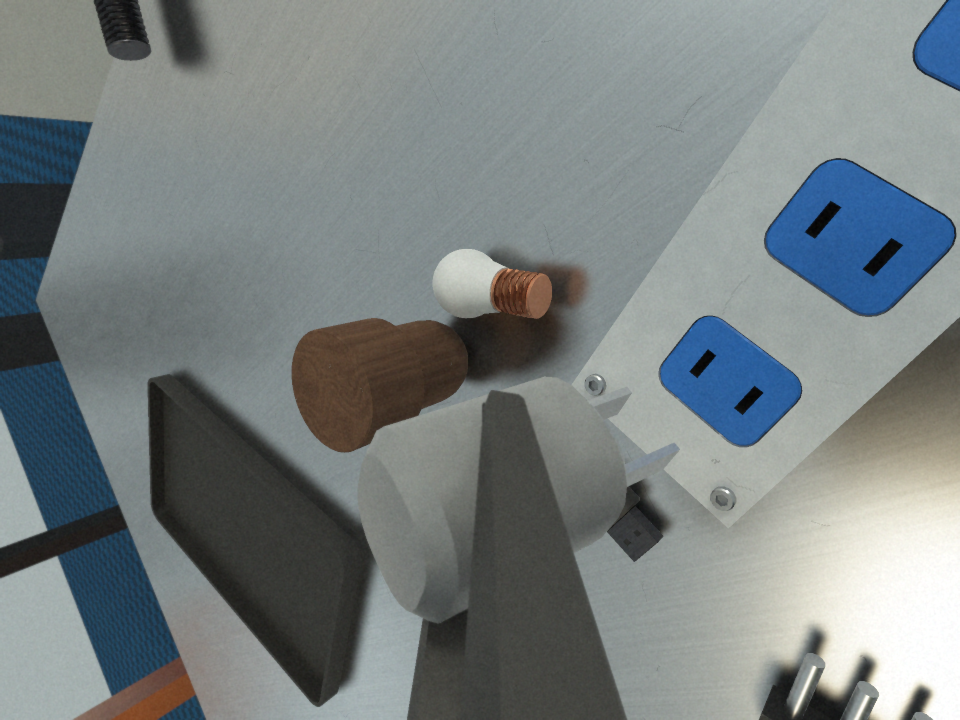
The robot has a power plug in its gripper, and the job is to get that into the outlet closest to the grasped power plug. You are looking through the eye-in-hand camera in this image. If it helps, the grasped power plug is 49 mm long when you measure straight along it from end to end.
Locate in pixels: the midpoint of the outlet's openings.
(725, 381)

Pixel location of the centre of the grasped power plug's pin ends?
(646, 427)

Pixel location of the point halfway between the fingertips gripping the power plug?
(475, 461)

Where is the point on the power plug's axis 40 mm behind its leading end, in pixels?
(449, 507)

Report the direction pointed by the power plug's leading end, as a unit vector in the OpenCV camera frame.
[0.84, -0.23, 0.50]

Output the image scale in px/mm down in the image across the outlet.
4.2

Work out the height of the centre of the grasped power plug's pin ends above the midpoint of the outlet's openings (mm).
41.5 mm

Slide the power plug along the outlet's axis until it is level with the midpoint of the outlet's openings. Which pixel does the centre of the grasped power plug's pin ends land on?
(720, 373)

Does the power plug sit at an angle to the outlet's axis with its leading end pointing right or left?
Right

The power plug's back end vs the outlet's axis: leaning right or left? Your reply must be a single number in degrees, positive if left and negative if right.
+18

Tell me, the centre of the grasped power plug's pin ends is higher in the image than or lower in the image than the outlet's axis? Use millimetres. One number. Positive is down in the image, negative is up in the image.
-1.8

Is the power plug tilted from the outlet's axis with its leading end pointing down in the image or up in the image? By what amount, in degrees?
Up, 5°

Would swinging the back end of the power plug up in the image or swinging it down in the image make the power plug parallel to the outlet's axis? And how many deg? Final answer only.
Up, 5°

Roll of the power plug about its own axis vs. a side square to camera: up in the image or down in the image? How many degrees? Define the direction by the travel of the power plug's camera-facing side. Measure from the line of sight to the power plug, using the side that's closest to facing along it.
Up, 22°
